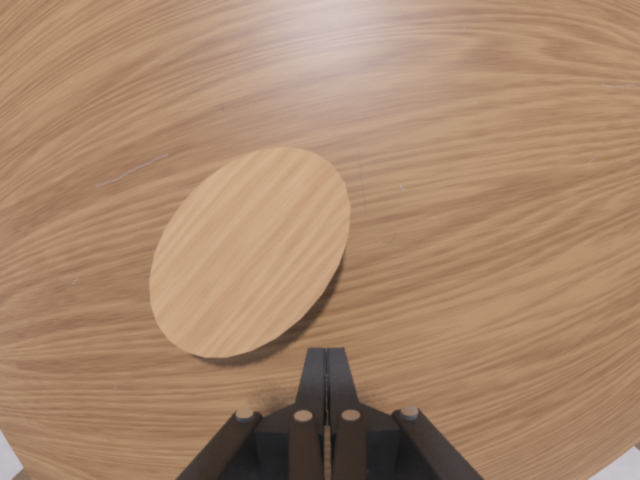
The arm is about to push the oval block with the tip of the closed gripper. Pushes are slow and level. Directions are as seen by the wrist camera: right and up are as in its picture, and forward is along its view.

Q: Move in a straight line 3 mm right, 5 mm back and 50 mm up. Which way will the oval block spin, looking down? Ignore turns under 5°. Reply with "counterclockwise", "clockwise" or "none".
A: counterclockwise

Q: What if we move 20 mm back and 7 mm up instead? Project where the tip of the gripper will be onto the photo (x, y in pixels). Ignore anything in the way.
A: (327, 376)
